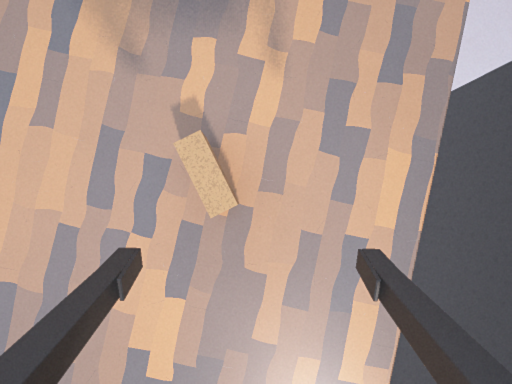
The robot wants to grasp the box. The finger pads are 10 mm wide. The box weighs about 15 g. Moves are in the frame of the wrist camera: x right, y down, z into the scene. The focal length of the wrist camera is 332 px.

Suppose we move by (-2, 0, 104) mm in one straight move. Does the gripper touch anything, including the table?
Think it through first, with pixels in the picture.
Path of the gripper's tip: (249, 257) to (250, 231)
Height above the table: 144 mm to 41 mm
Nothing is in the way.
Answer: No.

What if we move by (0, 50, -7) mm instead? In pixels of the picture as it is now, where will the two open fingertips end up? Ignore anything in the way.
(137, 369) and (360, 369)

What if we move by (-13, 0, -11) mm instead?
(103, 262) and (335, 263)

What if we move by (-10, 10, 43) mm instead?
(149, 259) and (318, 260)

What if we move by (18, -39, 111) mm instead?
(211, 182) and (336, 183)

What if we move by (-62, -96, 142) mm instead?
(126, 119) and (240, 121)

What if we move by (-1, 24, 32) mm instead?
(159, 288) and (337, 289)

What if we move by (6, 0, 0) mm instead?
(154, 257) and (369, 258)
